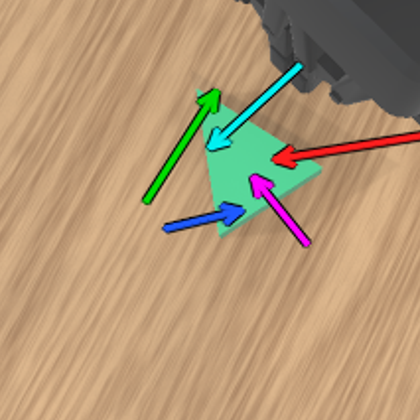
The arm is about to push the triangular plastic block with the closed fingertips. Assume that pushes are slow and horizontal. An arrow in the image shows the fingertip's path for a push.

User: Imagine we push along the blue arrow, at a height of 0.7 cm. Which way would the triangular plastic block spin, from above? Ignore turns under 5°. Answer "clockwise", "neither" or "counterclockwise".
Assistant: counterclockwise
